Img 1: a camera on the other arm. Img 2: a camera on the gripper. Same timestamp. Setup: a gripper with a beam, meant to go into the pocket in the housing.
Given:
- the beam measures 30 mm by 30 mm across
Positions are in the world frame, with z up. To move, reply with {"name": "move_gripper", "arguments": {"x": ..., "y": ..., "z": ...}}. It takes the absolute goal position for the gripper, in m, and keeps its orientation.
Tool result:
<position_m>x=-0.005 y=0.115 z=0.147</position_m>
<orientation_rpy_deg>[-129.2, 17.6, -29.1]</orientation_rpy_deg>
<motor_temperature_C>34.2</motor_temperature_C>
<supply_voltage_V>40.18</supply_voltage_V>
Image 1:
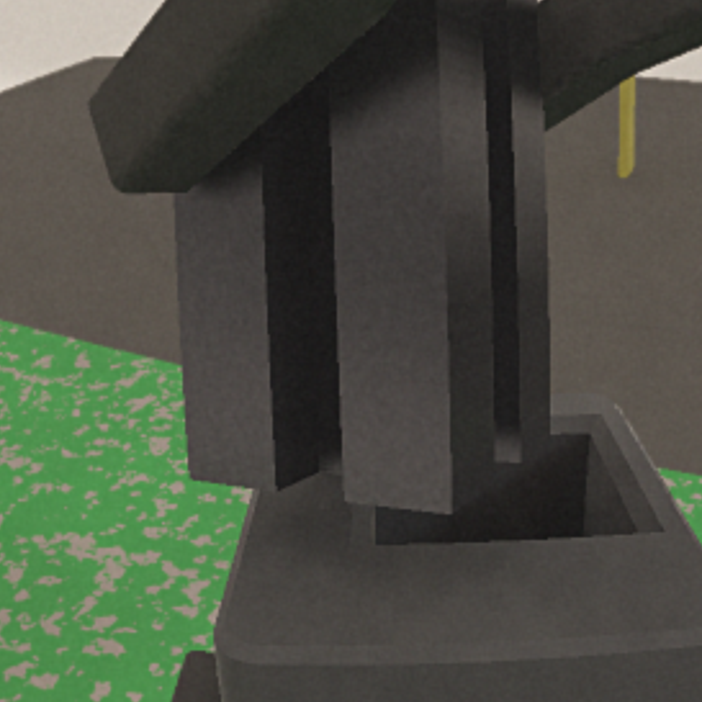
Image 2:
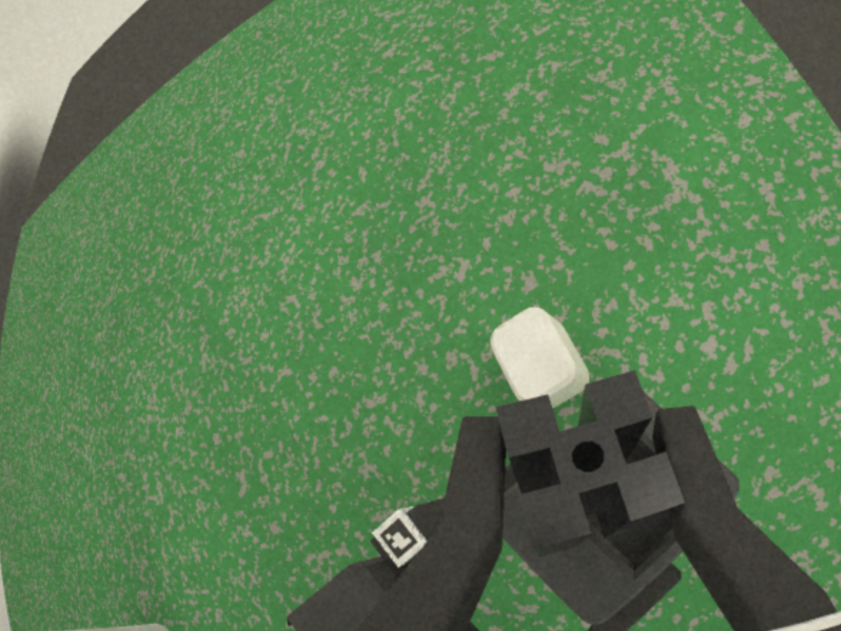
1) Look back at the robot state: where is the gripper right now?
x=-0.005 y=0.115 z=0.147
